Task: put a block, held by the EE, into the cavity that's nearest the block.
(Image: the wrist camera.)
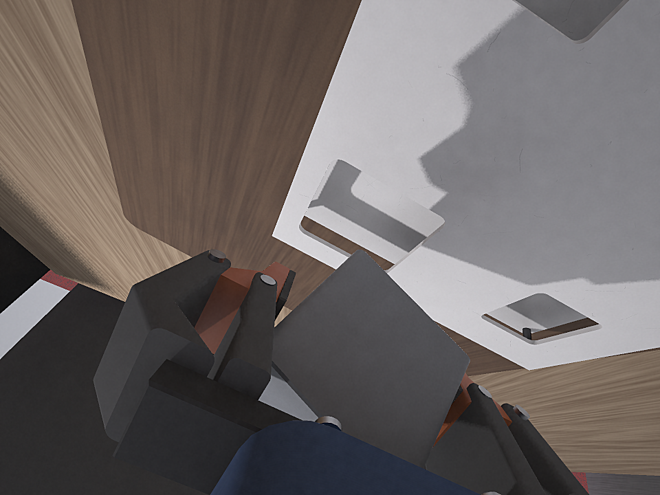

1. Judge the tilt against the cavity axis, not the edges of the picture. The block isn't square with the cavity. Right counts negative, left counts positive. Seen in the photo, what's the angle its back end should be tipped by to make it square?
-20°

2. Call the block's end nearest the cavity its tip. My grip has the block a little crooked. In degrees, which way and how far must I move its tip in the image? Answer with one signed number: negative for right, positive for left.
20°

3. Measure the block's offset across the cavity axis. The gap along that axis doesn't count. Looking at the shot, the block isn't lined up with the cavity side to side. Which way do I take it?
Left

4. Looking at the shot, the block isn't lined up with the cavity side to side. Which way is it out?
Right

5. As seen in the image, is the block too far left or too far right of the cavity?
Too far right

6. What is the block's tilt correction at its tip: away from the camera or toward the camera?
The tip needs 7° toward the camera.

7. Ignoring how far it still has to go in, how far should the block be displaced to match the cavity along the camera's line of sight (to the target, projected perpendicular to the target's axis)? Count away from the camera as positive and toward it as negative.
-3.5 mm

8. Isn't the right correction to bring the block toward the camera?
Yes

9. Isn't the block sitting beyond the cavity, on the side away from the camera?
Yes
